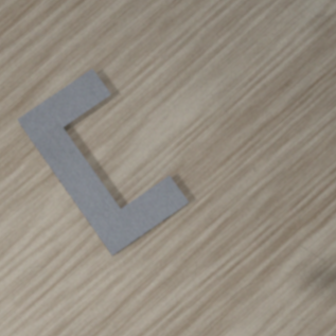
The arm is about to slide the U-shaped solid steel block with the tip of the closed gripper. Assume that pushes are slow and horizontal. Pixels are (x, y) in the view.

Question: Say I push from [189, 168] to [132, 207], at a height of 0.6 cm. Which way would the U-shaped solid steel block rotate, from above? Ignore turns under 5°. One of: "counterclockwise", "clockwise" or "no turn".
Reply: clockwise
